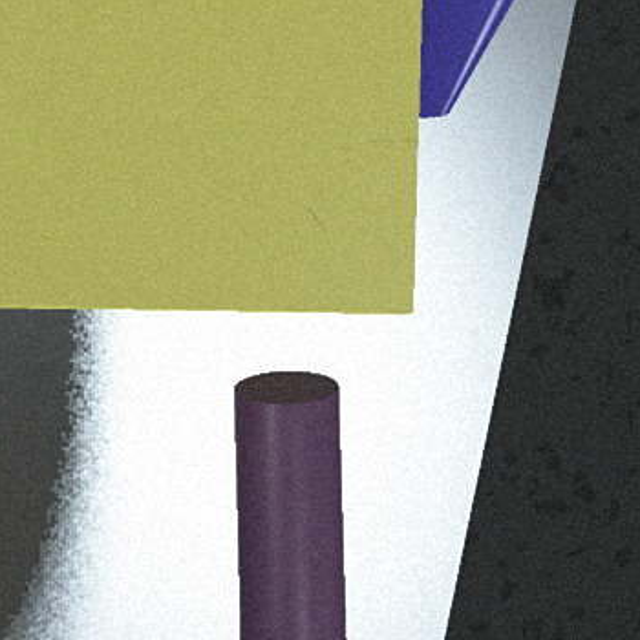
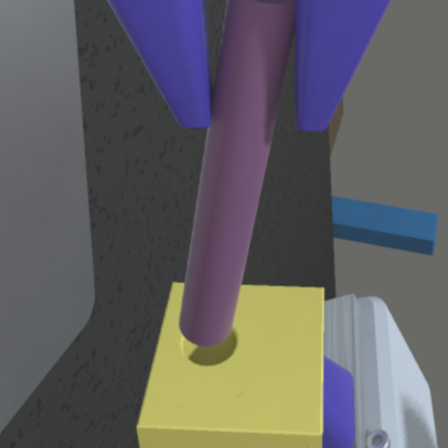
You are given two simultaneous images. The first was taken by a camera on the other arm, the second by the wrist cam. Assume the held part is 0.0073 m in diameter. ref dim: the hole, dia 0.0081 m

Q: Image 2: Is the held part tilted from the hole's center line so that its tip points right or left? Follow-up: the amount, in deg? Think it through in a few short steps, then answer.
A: Tip at (205, 323)
30 mm back along its center line: (236, 155)
If it were straight, that would be at (191, 144)
The difference has a component of 43.5 px right
At about 8.74 px/mm, that's 43.5 / 8.74 = 5.0 mm
Its tail end leans asin(5.0 / 30) = 10° that way, so its tip points left
Answer: 10 deg left
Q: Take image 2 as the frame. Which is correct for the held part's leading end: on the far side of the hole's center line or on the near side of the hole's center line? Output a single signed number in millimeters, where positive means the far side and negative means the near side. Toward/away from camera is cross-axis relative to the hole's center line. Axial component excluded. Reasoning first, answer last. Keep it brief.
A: Image 2: tip at (205, 323), hole at (209, 341)
Image 1: tip at (286, 386), hole at (180, 201)
Let g be the gap along the axis, d the offset away from image 2's camera, and s the offset to the right in image 2
s ≈ -0.3 mm
In image 2 it looks 2.4 mm out along the axis: 0.64 g + 0.77 d = 2.4
In image 1 it looks 12.6 mm out along the axis: 0.94 g - 0.11 d + 0.32 s = 12.6
Solving: g = 12.6 mm, d = -7.4 mm
Answer: -7.4
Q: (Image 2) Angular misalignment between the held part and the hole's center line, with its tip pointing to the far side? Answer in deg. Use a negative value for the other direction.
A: 4
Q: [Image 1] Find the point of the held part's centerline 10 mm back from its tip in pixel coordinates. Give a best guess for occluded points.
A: (290, 533)
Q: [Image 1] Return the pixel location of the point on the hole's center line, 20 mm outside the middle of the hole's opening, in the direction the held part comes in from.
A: (181, 472)
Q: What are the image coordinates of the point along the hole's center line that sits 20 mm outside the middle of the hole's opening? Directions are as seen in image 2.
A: (201, 244)
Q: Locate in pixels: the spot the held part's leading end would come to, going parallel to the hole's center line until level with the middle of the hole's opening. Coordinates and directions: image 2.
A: (210, 383)
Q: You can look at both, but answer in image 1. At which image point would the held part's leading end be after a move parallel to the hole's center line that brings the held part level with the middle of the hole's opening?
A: (287, 209)
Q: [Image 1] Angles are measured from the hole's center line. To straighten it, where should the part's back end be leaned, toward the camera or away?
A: It should be leaned away from the camera.
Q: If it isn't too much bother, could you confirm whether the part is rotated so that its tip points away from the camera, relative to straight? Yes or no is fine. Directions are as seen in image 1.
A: Yes
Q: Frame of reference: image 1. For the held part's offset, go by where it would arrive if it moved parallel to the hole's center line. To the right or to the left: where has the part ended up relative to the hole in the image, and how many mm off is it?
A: To the right, 7.2 mm
